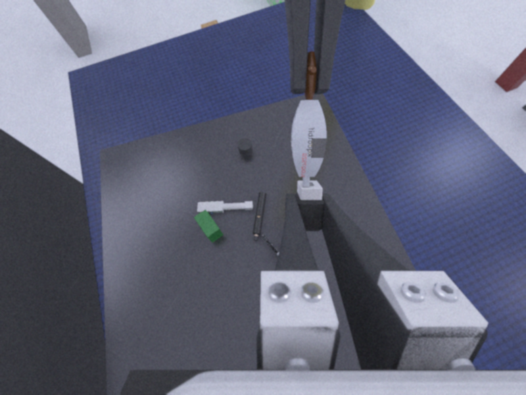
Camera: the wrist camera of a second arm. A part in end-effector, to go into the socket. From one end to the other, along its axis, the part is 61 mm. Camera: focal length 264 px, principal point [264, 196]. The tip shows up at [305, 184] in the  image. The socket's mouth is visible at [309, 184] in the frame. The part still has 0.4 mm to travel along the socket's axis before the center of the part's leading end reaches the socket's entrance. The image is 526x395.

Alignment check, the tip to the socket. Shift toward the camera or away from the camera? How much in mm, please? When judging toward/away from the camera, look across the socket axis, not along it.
away, 4 mm

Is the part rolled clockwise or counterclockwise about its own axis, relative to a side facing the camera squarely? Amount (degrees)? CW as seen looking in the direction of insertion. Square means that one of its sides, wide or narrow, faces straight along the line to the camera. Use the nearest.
Unclear from this view: somewhere between 23 degrees clockwise and 9 degrees counterclockwise. A closer look or another angle would help.

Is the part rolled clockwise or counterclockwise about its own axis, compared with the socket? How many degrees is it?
Hard to tell from this view: somewhere between 13 degrees clockwise and 19 degrees counterclockwise. I'd look again from closer, or from another side.

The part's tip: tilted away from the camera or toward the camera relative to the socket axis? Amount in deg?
0 degrees

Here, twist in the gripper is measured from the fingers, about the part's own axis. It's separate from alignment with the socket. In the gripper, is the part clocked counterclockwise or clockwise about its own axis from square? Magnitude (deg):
Can't tell exactly from this view: somewhere between 25 degrees clockwise and 7 degrees counterclockwise. I'd look again from closer, or from another side.
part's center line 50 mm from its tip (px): [309, 79]
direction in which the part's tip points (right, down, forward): [0.01, 0.95, 0.31]
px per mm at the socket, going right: 1.9
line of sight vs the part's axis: 75 degrees
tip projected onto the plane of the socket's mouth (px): [305, 185]
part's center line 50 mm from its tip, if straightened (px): [311, 79]
